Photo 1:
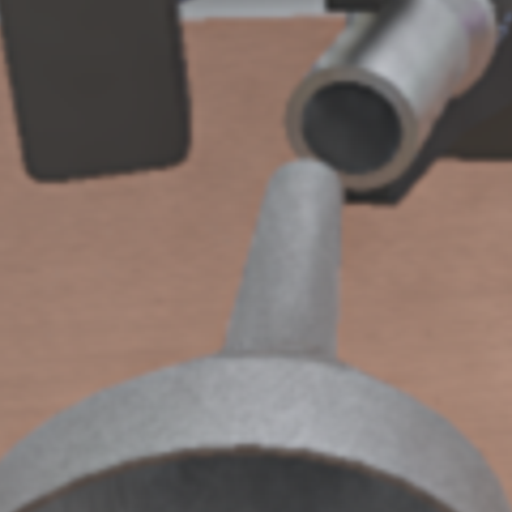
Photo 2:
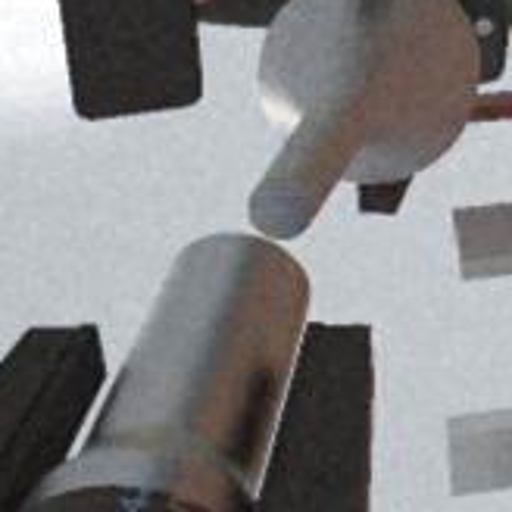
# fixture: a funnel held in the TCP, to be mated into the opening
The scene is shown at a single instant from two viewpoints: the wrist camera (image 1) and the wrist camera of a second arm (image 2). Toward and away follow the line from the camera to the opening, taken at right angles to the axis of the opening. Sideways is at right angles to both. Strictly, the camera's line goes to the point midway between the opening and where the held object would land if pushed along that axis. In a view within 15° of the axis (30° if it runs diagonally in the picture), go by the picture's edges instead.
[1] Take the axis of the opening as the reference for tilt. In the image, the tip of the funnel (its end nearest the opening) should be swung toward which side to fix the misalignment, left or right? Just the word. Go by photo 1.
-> right
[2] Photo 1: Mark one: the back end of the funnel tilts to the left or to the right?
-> right
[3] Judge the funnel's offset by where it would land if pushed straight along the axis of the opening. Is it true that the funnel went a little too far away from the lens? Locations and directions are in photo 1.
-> Yes
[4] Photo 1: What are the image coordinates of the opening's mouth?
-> (351, 128)
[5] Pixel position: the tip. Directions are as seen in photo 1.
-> (304, 193)
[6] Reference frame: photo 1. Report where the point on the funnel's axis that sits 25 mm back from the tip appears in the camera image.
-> (287, 306)
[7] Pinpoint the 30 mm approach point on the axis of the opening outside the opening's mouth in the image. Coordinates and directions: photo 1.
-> (269, 242)
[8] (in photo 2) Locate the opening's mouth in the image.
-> (238, 290)
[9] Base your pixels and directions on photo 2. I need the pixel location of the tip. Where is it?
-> (281, 209)
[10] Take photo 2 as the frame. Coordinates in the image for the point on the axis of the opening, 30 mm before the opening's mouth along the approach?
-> (290, 153)
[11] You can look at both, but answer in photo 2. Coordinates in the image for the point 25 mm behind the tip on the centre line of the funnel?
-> (321, 147)
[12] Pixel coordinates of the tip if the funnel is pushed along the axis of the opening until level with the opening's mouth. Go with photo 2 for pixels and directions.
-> (255, 280)
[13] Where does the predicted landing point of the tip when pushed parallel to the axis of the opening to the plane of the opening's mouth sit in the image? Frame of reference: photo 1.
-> (340, 143)
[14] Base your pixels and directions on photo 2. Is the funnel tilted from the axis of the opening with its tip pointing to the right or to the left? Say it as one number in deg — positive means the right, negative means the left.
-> -7
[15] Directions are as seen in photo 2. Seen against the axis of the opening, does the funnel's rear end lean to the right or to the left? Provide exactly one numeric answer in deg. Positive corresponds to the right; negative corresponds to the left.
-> +7
